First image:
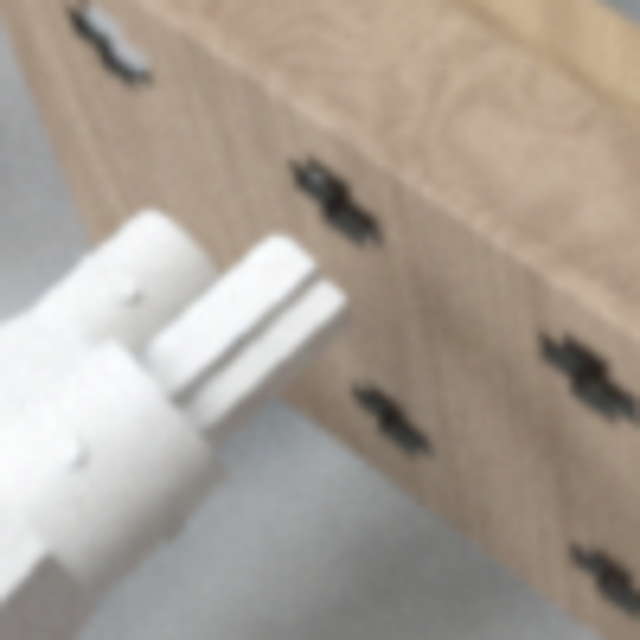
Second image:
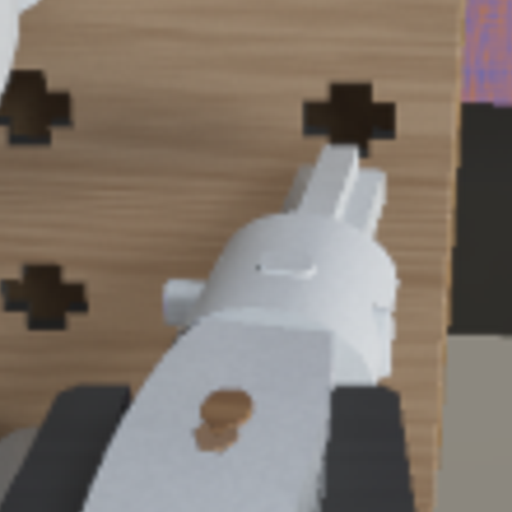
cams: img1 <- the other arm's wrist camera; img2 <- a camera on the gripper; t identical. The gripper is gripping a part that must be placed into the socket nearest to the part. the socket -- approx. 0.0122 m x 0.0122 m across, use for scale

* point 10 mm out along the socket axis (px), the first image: [265, 272]
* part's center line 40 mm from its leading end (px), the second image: [256, 414]
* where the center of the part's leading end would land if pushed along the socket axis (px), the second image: [346, 145]
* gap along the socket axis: 7.3 mm
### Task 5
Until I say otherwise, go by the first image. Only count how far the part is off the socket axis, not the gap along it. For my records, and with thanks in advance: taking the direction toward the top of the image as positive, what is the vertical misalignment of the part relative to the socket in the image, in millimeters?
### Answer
-3.7 mm
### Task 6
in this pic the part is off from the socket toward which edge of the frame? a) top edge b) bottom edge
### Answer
b
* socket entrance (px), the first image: [336, 203]
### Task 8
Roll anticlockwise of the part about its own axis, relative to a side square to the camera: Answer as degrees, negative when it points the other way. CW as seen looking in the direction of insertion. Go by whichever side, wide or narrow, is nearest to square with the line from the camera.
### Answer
+31.9
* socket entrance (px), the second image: [349, 119]
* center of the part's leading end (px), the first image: [316, 277]
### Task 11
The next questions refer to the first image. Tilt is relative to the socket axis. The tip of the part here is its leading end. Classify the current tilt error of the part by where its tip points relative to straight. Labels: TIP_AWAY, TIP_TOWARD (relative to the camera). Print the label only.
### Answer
TIP_TOWARD
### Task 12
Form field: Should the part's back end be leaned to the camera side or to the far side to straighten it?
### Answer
The back end should be leaned 10.7° to the camera side.
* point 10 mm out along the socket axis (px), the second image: [344, 170]
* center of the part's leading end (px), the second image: [342, 182]
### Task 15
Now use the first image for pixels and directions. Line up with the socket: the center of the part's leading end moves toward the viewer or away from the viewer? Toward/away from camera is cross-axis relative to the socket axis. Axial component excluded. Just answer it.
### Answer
away
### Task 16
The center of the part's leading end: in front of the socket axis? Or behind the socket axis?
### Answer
in front
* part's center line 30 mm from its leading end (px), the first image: [78, 493]
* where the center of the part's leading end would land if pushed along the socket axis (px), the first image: [368, 227]
